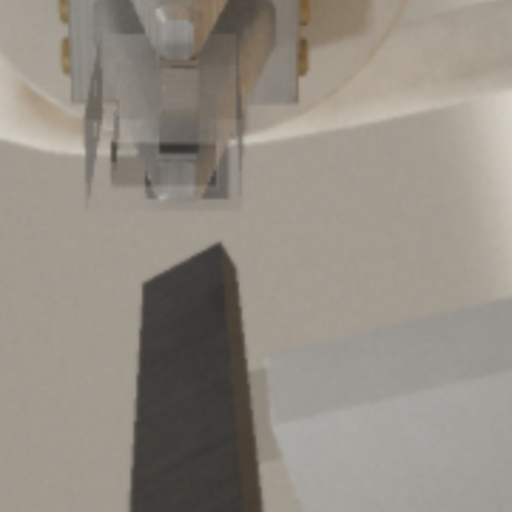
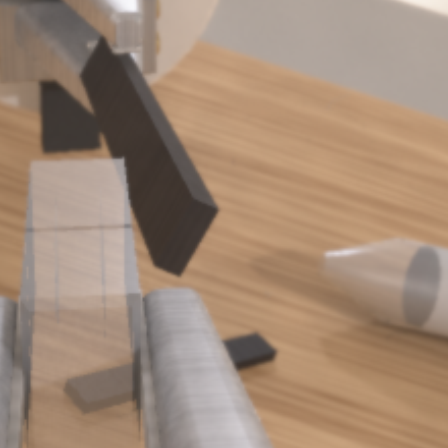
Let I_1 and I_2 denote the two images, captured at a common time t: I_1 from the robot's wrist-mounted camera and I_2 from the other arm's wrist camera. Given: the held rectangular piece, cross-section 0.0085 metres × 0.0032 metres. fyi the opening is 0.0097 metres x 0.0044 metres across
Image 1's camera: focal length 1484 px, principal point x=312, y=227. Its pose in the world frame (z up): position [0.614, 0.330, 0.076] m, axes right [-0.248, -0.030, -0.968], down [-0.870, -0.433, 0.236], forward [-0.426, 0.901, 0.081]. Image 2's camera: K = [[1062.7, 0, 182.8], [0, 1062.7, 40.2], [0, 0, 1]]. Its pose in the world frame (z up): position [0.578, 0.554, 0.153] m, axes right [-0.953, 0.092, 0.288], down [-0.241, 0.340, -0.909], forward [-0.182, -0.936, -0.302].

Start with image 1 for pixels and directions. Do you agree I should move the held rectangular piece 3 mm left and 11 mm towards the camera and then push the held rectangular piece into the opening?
No. Tilt the held rectangular piece's rear end 7° away from the camera, pivoting on its tip. Turn it 29° clockwise, as seen from its rear end. Then make that move, and push it straight in.

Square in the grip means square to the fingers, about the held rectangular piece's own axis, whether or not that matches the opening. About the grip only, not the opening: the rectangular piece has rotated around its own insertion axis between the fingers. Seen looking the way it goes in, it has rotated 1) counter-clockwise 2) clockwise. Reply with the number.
1

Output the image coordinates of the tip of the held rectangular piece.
x=189, y=275

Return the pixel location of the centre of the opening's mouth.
x=164, y=165

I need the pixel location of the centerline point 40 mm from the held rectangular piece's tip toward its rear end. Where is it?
x=194, y=472

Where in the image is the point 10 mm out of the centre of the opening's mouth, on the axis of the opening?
x=161, y=209

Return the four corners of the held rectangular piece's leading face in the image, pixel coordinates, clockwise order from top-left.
x=142, y=282, x=220, y=241, x=236, y=268, x=159, y=309

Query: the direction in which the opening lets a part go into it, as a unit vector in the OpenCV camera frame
[-0.07, -0.42, 0.90]

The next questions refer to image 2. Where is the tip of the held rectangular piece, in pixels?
x=186, y=238

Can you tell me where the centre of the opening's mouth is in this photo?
x=78, y=225

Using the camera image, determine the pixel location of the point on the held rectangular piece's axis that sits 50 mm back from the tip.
x=113, y=84

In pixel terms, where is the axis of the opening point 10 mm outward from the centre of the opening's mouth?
x=77, y=183

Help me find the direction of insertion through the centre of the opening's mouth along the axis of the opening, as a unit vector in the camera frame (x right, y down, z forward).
[0.10, 0.30, -0.95]

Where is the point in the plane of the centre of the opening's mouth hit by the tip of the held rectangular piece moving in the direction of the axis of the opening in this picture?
x=187, y=241

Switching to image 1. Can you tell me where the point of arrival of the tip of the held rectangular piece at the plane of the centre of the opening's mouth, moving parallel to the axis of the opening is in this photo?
x=189, y=272
